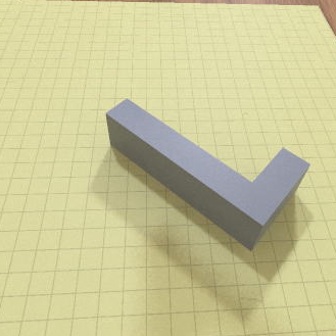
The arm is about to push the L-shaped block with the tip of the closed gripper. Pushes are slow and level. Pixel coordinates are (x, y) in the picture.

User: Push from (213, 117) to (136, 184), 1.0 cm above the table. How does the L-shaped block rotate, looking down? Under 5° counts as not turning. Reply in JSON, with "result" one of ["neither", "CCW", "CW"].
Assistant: {"result": "CCW"}
